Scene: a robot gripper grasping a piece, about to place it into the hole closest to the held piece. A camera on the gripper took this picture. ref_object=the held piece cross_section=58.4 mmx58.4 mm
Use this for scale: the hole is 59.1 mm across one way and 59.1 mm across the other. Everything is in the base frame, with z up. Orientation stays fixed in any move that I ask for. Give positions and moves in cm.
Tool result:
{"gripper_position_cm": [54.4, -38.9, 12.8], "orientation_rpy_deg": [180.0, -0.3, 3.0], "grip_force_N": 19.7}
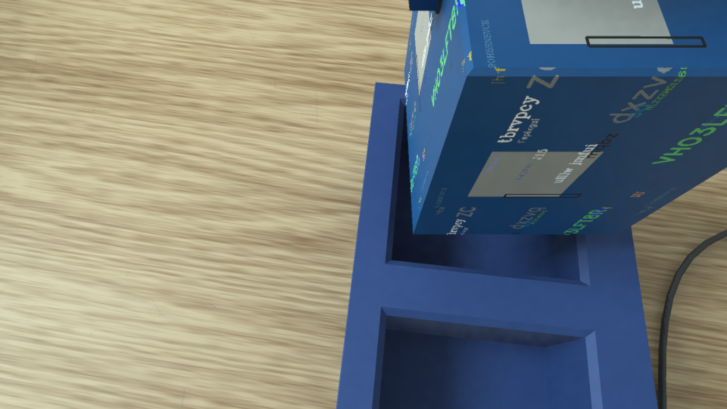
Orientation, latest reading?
[180.0, -0.3, 3.0]
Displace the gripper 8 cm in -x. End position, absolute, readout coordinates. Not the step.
[46.4, -38.9, 12.8]
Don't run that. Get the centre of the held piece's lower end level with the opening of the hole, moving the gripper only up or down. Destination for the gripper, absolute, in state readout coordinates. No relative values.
[54.4, -38.9, 11.4]
